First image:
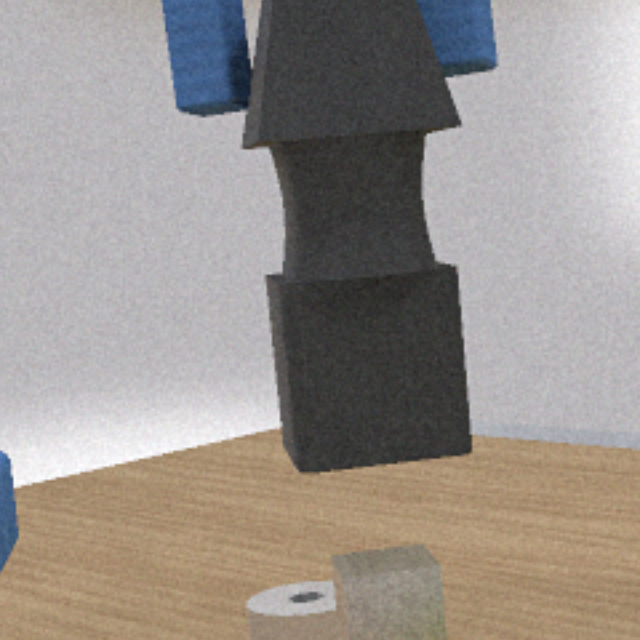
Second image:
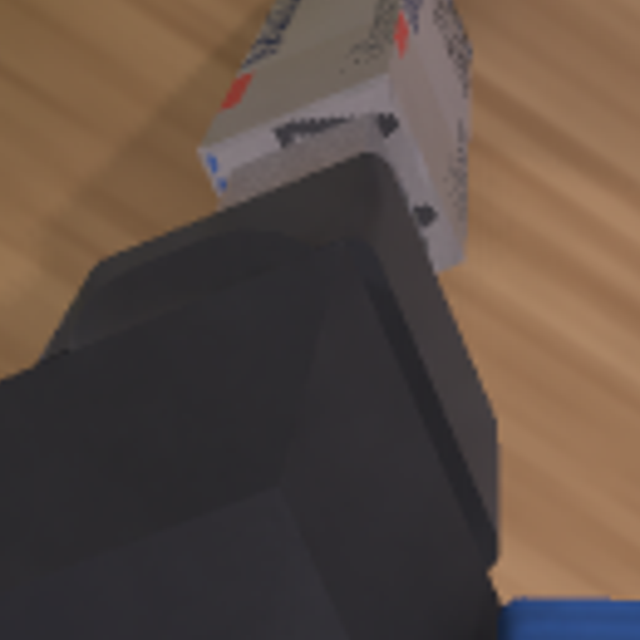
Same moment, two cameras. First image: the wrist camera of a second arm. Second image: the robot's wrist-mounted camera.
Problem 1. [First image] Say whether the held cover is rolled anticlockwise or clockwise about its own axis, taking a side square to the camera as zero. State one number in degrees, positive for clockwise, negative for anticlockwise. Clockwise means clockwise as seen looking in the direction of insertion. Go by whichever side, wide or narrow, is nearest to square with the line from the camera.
-8
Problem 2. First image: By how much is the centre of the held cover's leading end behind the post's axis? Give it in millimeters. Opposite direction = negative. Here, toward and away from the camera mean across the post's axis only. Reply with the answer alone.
0.0
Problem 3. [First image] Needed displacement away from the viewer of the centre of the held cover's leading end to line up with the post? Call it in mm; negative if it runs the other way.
0.0
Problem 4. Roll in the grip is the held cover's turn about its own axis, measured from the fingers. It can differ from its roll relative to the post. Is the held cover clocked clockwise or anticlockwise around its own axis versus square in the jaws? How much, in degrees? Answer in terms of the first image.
anticlockwise, 25°
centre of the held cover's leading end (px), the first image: [374, 450]
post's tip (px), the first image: [384, 560]
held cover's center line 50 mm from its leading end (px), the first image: [336, 44]
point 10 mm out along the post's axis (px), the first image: [377, 484]
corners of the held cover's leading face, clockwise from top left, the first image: [282, 446], [441, 428], [475, 454], [299, 475]
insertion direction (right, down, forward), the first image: [0.08, 0.98, 0.18]
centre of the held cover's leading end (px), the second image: [295, 353]
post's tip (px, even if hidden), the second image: [310, 294]
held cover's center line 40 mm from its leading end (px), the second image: [239, 580]
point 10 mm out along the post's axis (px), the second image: [300, 334]
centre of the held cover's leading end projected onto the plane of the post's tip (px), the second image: [309, 295]
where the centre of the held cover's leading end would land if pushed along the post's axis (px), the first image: [384, 560]
